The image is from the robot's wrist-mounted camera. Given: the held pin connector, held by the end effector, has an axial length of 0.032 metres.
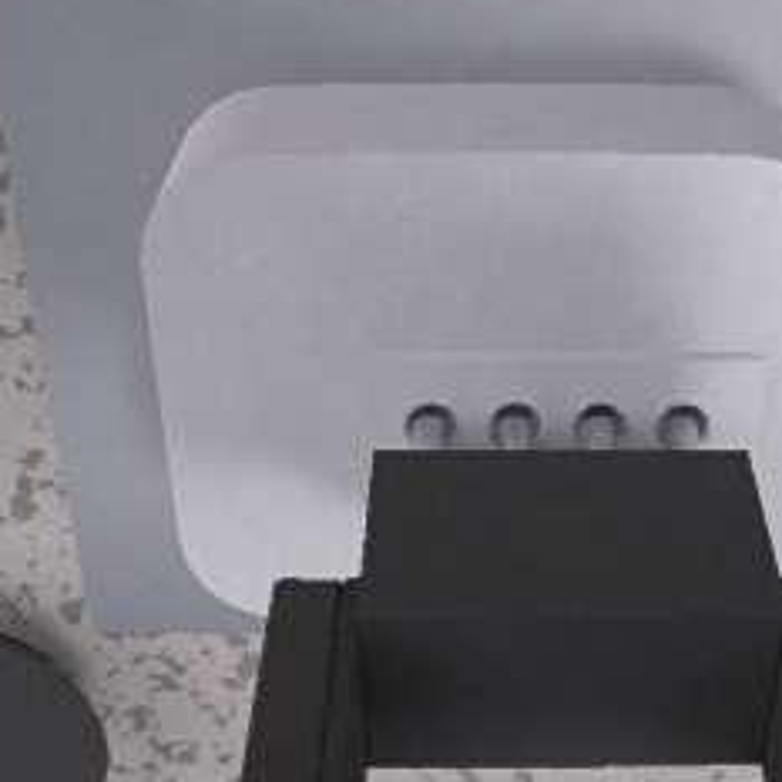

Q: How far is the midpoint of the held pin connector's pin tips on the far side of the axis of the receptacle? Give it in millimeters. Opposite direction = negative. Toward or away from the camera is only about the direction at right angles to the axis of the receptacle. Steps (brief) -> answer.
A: Leading end at (554, 464), receptacle at (557, 461)
Gap along the axis ≈ 0.2 mm
Pushed straight in, it lands at (554, 463)
Its miss has a component of 1.3 px farther from the camera
Scale that way ≈ 8.55 px/mm
Offset = 1.3 / 8.55 = 0.2 mm
Answer: 0.2
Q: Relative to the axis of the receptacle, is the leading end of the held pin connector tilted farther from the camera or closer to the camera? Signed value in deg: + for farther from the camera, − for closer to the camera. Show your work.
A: If it were straight, the held pin connector would be seen about 35° from end-on
It's seen about 35° from end-on
Its rear end leans 35 - 35 = 0°
Answer: 0
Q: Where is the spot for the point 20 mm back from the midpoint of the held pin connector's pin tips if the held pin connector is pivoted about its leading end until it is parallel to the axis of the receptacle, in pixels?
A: (563, 597)
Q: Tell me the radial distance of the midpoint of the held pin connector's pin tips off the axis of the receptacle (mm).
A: 0.3
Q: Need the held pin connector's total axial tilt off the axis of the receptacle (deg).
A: 0
